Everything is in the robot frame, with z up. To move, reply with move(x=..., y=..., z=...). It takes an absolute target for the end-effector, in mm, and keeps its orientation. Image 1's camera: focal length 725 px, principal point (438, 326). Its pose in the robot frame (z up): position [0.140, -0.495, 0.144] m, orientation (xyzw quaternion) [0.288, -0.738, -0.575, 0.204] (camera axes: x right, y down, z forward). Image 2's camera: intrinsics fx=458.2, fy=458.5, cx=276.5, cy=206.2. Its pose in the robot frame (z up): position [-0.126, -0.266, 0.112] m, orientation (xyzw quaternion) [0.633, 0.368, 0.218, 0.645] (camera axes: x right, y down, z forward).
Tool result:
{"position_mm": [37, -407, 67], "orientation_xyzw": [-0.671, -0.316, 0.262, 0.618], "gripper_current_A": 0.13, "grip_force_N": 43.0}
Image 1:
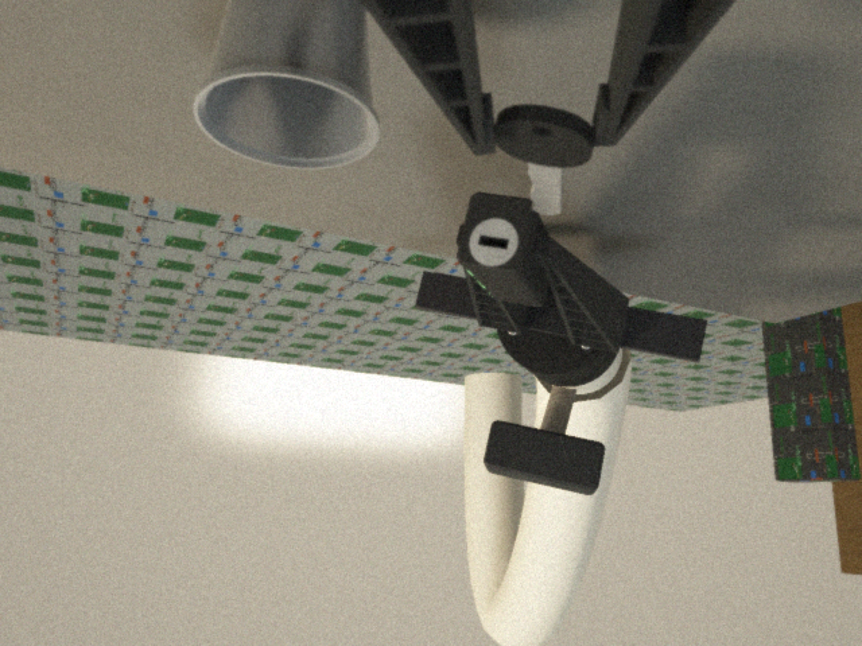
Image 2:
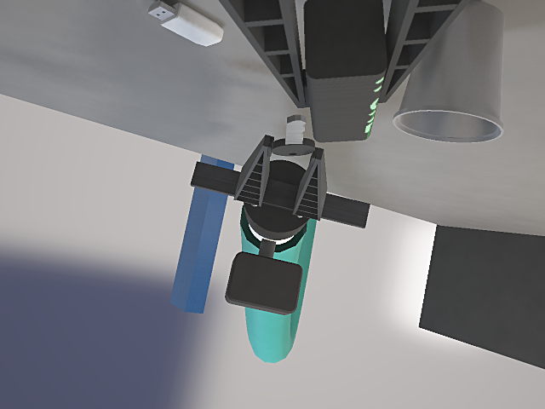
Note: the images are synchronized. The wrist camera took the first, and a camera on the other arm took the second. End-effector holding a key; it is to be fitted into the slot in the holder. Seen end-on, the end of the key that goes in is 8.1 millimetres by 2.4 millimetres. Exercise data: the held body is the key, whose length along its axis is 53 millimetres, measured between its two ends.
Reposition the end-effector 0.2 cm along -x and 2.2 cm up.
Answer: move(x=35, y=-407, z=89)

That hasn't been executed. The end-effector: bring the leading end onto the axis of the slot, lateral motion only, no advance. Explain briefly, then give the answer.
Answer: Now at [37, -407, 67]
Move by [9, 14, 4]
x: 37 + 9 = 46
y: -407 + 14 = -393
z: 67 + 4 = 71
So: move(x=46, y=-393, z=71)
